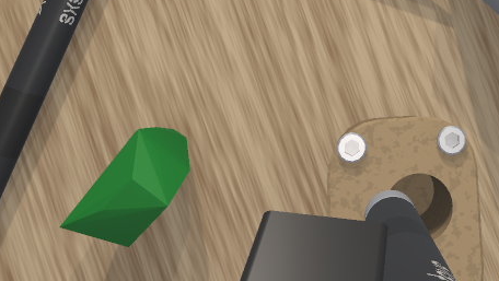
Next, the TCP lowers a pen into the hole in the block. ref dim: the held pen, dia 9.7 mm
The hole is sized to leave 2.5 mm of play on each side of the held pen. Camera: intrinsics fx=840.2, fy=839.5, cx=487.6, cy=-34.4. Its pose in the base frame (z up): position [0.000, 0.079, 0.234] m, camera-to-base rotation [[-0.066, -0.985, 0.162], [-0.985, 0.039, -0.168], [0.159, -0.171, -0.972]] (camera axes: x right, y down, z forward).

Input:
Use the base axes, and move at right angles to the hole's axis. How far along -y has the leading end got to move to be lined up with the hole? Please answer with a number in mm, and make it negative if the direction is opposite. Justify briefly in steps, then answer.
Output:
Move right ≈ 7.0 mm, along [-0.07, -1.00, 0.00]
Move toward the bottom of the picture ≈ 0.8 mm, along [-1.00, 0.07, 0.00]
y: 7.0 × -1.0 + 0.8 × 0.07 = -6.9 mm
Final answer: 6.9

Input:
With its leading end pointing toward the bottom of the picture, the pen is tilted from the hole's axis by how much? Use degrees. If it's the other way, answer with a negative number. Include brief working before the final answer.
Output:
Leading end at [389, 215]
50 mm back along its center line: [401, 259]
If it were straight, that would be at [407, 259]
The difference has a component of 0.5 px toward the top of the picture
At about 7.85 px/mm, that's 0.5 / 7.85 = 0.1 mm
Its back end leans asin(0.1 / 50) = 0° that way
Final answer: 0

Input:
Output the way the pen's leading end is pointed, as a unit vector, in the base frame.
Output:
[0.00, -0.01, -1.00]

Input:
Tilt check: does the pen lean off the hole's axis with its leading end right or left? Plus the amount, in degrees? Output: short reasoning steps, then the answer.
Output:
Leading end at [389, 215]
50 mm back along its center line: [401, 259]
If it were straight, that would be at [407, 259]
The difference has a component of 5.4 px left
At about 7.54 px/mm, that's 5.4 / 7.54 = 0.7 mm
Its back end leans asin(0.7 / 50) = 1° that way, so its leading end points right
Final answer: 1° right

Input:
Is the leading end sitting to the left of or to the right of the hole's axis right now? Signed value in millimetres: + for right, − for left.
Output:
-7.0

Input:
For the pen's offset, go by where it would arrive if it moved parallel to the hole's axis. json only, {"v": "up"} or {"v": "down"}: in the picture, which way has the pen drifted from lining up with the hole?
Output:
{"v": "up"}

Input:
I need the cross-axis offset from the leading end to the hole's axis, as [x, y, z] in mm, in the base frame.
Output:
[-1.3, -6.9, 0.0]

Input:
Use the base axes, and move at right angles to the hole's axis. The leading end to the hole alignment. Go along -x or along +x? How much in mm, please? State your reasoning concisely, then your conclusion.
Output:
Move right ≈ 7.0 mm, along [-0.07, -1.00, 0.00]
Move toward the bottom of the picture ≈ 0.8 mm, along [-1.00, 0.07, 0.00]
x: 7.0 × -0.07 + 0.8 × -1.0 = -1.3 mm
Final answer: 1.3 mm -x

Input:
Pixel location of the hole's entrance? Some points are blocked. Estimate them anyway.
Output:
[418, 208]

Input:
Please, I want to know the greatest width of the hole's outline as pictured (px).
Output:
71

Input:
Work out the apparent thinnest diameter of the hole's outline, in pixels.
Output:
68

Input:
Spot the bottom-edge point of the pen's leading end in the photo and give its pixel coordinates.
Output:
[389, 236]

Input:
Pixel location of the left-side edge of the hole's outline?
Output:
[384, 209]

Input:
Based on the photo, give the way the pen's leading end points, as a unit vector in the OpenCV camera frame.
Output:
[-0.15, 0.17, 0.97]

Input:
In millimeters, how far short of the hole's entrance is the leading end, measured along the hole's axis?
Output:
Unclear when looking along the axis: probably 15 to 35 mm. A side view would help.

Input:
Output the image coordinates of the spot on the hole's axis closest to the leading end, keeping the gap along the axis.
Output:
[426, 219]

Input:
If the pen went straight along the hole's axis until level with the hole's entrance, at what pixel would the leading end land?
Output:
[385, 205]
